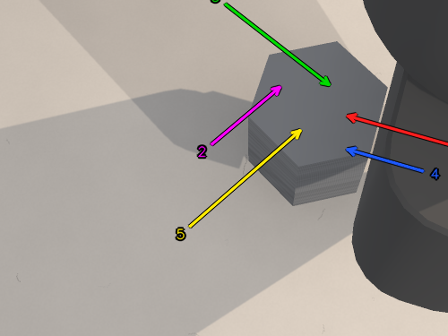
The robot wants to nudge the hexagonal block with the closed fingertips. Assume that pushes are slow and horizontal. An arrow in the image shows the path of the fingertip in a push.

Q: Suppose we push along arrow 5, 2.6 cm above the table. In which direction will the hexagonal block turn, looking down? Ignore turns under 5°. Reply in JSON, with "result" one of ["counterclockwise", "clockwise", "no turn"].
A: {"result": "no turn"}
